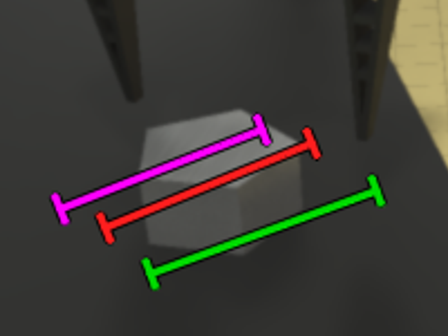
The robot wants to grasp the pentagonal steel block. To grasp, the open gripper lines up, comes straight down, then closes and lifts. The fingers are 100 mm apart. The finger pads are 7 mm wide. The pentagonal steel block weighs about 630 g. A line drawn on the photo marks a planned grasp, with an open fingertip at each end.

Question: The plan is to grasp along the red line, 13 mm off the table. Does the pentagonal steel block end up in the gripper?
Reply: Yes.
